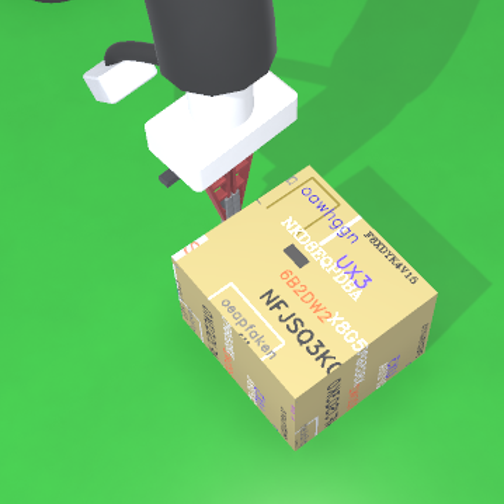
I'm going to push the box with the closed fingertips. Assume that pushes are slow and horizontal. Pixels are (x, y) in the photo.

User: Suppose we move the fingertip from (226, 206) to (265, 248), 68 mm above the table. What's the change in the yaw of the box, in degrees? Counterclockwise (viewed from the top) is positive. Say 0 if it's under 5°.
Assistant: 0
